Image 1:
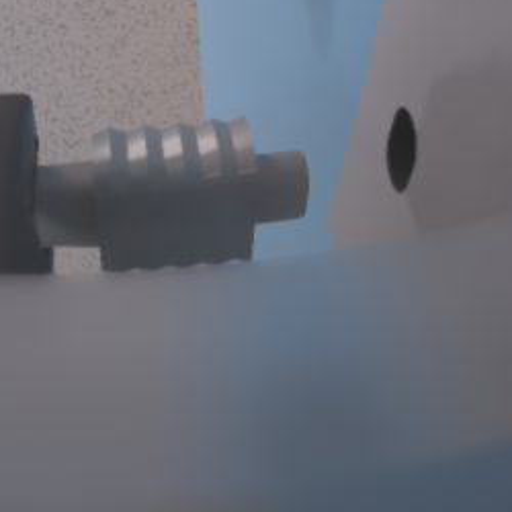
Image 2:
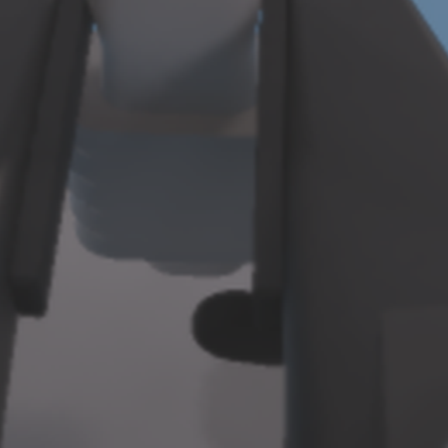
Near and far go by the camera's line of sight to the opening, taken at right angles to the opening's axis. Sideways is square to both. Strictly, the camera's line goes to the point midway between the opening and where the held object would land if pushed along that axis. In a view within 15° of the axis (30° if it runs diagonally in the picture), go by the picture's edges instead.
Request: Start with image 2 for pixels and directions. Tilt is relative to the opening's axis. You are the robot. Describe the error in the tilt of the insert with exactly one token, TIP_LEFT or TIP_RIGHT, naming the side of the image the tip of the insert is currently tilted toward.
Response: TIP_RIGHT
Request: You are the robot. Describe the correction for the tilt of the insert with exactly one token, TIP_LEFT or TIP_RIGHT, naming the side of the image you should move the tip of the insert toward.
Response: TIP_LEFT
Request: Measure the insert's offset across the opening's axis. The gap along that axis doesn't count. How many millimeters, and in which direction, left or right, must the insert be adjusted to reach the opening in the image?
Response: 4.8 mm, right
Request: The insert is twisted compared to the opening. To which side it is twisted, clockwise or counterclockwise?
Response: Counterclockwise
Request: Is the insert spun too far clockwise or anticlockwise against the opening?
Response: anticlockwise
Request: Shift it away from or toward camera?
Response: Toward
